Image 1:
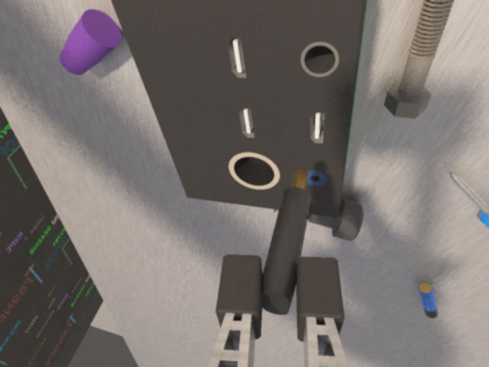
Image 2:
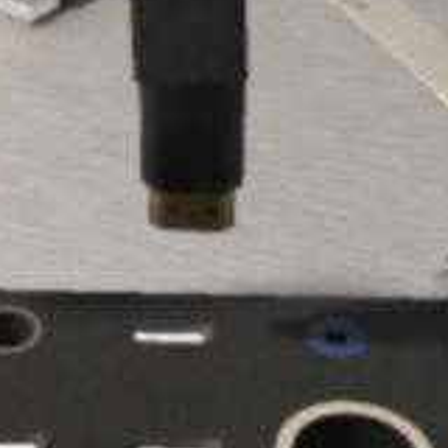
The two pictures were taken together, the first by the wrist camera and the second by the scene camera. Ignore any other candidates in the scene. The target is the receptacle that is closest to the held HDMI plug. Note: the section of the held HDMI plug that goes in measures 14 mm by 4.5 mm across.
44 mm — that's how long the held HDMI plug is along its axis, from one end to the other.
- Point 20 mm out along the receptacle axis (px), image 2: (169, 239)
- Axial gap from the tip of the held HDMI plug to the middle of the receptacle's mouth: 25.1 mm
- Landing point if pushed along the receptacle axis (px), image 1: (310, 135)
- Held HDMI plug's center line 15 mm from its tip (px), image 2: (191, 148)
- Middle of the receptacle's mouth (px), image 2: (169, 333)
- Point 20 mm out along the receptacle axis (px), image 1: (309, 165)
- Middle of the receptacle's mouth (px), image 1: (317, 128)
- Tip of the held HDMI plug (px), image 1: (300, 182)
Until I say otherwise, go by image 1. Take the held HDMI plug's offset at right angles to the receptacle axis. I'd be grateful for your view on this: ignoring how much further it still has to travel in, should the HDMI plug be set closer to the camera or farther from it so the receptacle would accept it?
closer
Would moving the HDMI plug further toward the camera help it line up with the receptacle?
Yes
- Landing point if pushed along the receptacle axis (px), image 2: (190, 343)
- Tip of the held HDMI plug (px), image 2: (191, 224)
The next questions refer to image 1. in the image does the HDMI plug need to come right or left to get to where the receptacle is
right
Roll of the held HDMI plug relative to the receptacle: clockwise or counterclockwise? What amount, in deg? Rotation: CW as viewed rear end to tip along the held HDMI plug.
2° clockwise
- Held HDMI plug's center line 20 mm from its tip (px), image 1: (290, 230)
